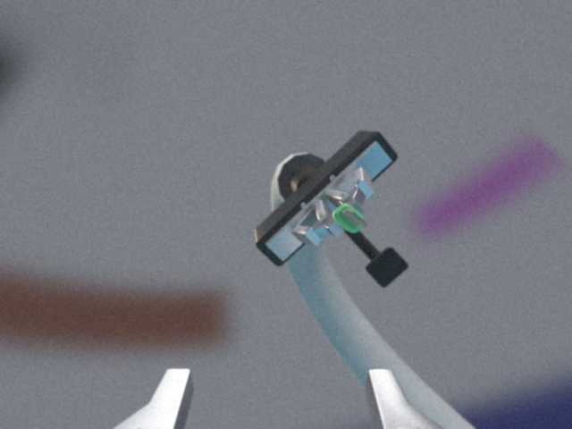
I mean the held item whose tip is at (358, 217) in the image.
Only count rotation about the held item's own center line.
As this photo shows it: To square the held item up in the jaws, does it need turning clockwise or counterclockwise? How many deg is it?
4° clockwise
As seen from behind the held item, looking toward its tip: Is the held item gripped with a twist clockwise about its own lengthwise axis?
yes
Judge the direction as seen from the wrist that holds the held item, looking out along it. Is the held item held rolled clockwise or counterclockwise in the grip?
clockwise
